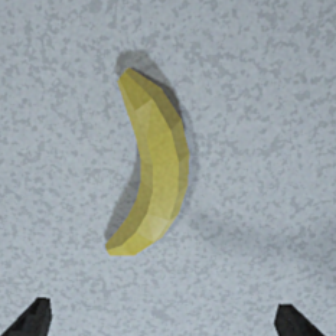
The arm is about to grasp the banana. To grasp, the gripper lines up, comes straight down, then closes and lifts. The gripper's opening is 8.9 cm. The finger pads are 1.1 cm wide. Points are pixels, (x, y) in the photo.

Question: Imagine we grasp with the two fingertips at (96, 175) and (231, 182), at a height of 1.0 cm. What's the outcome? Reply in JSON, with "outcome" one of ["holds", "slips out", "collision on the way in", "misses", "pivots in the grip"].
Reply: {"outcome": "holds"}
